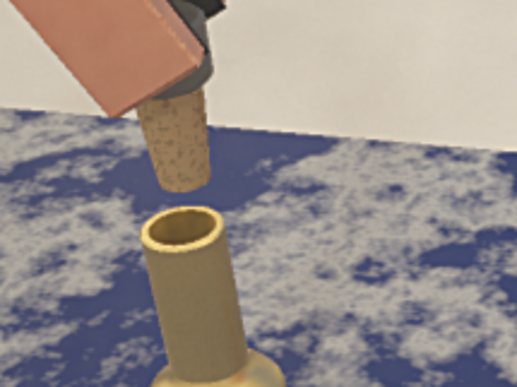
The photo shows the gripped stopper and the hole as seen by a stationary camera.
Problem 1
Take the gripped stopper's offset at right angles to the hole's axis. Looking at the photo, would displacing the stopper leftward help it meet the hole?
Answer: Yes
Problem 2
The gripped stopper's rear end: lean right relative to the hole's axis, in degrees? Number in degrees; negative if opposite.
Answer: 0
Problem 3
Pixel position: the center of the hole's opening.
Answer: (182, 227)
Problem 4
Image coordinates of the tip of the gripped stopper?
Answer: (185, 179)
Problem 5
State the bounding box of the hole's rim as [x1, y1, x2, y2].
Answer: [148, 209, 216, 245]
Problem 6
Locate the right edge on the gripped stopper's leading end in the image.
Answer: (210, 174)
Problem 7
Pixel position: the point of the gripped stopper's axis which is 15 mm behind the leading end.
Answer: (172, 113)
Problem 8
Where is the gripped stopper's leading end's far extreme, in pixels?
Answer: (182, 167)
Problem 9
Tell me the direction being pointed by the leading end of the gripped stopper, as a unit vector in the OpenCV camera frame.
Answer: [0.06, 0.80, 0.60]
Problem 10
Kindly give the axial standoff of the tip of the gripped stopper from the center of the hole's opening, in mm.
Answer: 12.5 mm
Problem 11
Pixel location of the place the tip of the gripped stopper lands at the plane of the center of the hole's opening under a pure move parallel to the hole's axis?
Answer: (195, 230)
